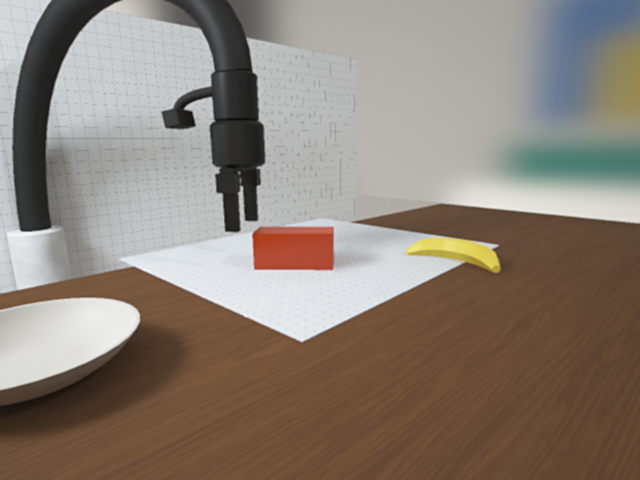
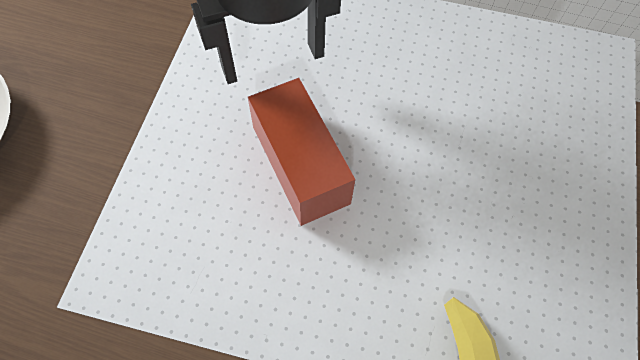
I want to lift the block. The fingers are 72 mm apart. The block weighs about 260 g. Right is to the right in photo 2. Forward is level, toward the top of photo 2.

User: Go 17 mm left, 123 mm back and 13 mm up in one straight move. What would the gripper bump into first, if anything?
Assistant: Nothing
